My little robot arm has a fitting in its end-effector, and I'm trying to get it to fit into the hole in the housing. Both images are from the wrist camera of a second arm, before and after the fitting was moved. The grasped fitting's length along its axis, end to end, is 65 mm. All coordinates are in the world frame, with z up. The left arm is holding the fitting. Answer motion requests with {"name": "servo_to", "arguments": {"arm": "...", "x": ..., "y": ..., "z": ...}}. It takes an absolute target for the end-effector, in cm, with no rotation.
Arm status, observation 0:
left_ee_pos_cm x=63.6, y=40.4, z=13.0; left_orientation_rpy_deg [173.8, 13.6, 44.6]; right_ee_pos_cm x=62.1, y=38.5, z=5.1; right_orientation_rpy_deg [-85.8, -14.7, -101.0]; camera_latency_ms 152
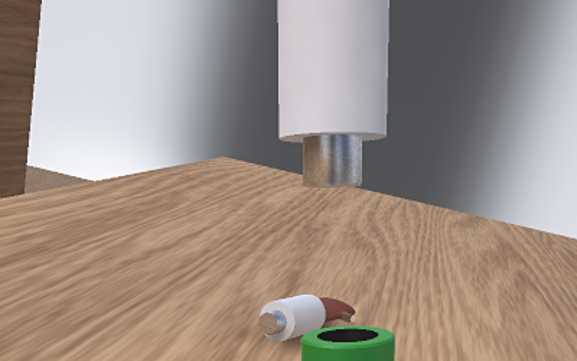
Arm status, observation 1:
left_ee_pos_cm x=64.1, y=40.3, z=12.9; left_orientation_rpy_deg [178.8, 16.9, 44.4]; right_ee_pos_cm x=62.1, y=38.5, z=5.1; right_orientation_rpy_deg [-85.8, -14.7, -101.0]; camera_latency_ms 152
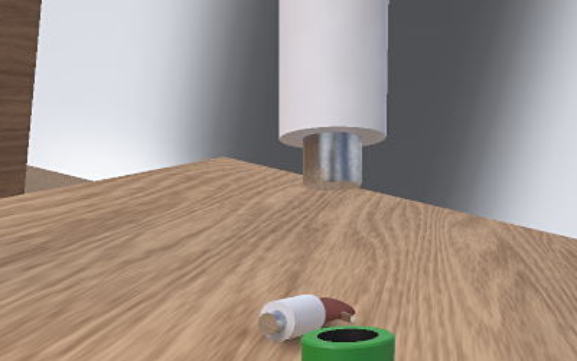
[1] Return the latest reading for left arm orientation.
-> [178.8, 16.9, 44.4]
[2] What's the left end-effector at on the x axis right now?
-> 64.1 cm
